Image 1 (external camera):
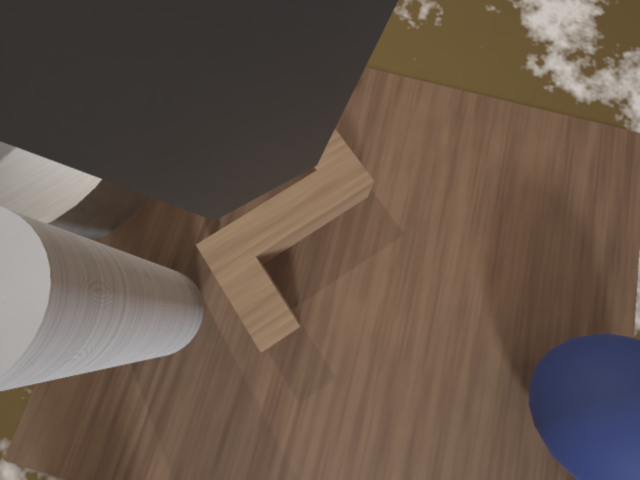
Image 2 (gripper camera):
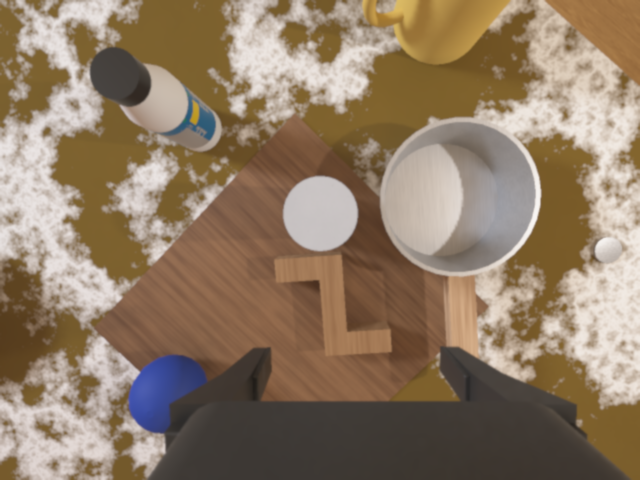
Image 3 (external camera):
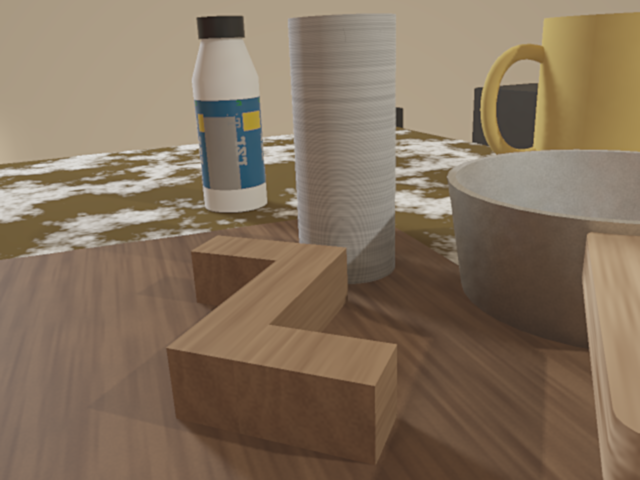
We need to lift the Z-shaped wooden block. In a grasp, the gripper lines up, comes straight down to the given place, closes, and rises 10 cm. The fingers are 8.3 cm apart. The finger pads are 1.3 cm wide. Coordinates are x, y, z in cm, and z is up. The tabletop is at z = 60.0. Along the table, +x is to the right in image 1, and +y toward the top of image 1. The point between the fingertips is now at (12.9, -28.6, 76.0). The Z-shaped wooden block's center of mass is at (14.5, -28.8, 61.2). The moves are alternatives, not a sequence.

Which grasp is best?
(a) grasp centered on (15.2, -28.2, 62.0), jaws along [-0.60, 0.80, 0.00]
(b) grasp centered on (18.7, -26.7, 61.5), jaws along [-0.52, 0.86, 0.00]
(a)

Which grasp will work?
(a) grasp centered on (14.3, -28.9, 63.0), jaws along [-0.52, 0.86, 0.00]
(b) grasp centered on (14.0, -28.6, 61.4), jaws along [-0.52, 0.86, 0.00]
(b)

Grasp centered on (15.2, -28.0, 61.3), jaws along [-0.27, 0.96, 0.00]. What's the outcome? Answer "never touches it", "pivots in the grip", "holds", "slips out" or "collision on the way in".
collision on the way in

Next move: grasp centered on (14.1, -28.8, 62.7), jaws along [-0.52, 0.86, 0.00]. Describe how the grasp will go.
The fingers miss it, and close on air.

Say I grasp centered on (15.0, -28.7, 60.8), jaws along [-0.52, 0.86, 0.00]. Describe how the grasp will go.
It's held firmly, and lifts cleanly.

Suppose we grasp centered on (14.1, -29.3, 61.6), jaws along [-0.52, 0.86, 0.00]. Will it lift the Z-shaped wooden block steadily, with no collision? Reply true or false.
true

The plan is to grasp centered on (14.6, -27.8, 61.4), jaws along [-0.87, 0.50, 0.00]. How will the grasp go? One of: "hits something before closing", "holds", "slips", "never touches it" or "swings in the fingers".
holds
